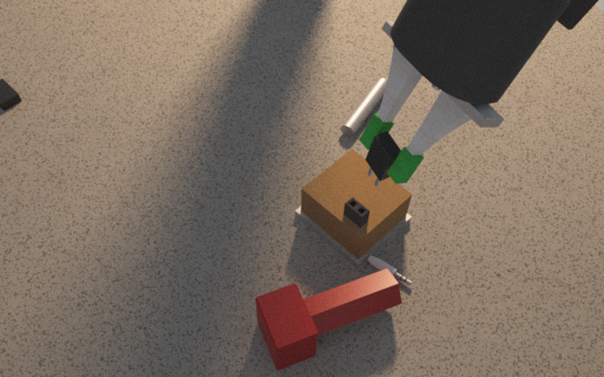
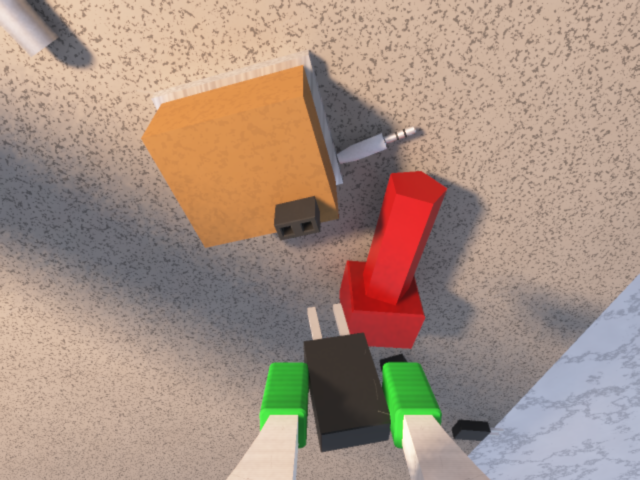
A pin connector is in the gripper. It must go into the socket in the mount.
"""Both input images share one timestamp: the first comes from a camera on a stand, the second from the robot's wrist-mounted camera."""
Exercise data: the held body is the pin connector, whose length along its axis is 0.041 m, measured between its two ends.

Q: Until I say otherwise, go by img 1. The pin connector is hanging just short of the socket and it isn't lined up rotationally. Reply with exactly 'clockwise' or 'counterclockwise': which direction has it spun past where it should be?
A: clockwise
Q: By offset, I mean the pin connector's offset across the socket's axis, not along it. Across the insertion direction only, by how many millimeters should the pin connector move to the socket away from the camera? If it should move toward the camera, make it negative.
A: +5.4 mm
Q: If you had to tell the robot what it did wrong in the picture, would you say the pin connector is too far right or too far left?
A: I'd say it's too far right.
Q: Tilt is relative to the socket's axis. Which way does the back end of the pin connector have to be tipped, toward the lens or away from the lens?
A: Away from the lens
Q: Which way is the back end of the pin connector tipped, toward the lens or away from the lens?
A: Toward the lens
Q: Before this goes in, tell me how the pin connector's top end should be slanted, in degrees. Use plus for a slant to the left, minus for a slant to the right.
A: +7.1°
